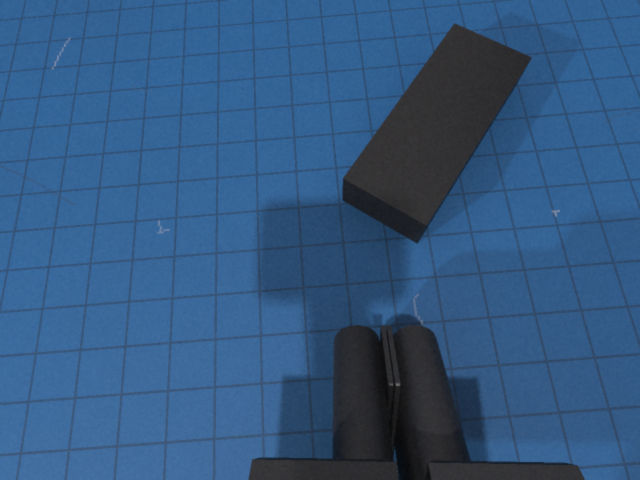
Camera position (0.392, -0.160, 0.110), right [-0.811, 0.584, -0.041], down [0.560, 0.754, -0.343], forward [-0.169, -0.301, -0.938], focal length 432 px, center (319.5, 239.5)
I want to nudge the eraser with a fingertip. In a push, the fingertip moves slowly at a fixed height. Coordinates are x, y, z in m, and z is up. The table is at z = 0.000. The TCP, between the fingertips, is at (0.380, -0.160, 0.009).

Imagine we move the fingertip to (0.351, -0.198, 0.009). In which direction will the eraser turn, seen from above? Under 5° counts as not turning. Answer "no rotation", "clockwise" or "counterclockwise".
clockwise

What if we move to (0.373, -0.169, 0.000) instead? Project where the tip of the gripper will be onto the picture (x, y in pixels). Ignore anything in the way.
(380, 320)

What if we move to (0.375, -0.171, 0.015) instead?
(372, 305)
